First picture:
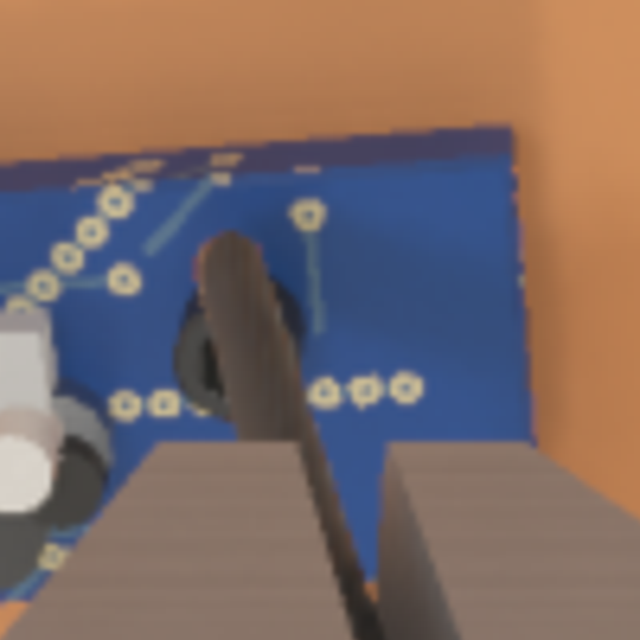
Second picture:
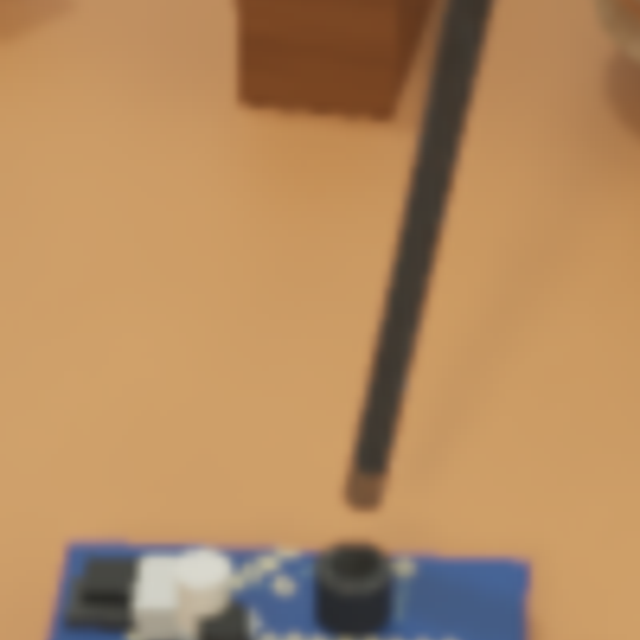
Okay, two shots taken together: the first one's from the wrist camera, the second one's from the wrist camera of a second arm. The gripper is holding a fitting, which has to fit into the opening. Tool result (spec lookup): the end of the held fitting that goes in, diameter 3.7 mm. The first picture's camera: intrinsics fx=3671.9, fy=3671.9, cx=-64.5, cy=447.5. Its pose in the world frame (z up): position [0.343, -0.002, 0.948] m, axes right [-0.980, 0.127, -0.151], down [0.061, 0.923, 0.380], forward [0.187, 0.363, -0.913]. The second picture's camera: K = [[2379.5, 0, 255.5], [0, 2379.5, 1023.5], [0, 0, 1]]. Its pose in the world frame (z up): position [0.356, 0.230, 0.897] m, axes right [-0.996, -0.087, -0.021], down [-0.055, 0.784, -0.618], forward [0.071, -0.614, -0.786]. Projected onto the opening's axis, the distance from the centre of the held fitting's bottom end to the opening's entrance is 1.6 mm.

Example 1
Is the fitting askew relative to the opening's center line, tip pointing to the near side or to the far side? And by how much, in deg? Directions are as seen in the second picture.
near side, 3°
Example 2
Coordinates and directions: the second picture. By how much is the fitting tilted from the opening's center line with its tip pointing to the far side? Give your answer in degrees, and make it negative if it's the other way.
-3
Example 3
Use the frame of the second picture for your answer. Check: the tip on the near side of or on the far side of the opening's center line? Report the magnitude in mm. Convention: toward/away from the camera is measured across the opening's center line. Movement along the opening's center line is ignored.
far side, 6.4 mm
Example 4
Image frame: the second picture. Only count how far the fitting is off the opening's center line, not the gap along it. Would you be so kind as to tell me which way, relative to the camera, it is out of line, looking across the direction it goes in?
Away from the camera
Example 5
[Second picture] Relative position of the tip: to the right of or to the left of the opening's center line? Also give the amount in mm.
right, 0.7 mm
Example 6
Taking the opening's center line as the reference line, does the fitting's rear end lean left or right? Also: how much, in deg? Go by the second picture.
right, 9°
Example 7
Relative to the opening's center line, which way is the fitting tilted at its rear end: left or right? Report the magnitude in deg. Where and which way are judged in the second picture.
right, 9°
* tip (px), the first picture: (228, 265)
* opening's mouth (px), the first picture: (235, 365)
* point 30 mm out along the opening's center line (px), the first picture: (187, 590)
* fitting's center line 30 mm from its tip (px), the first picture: (277, 435)
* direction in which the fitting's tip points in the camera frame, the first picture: [0.00, -0.31, 0.95]
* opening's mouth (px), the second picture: (353, 562)
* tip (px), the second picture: (362, 500)
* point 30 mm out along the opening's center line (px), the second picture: (357, 265)
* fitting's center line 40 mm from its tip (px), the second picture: (454, 75)
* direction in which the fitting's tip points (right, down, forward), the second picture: [-0.14, 0.64, 0.75]
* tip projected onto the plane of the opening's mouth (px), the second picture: (361, 514)
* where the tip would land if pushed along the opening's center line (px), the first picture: (230, 255)
